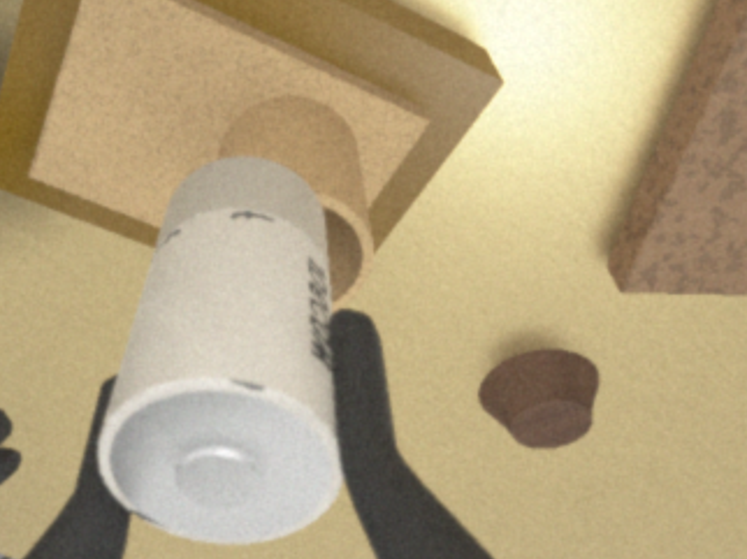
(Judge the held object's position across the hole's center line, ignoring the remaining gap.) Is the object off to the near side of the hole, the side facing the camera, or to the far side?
near

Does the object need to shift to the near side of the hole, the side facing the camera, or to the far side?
far

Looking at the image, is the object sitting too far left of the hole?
Yes

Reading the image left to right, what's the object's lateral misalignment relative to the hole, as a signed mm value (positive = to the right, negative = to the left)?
-8 mm

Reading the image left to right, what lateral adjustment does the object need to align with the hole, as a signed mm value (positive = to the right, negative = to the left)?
+8 mm

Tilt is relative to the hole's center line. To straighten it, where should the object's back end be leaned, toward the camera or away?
It should be leaned away from the camera.

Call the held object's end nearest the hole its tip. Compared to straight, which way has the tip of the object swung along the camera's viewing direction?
Away from the camera
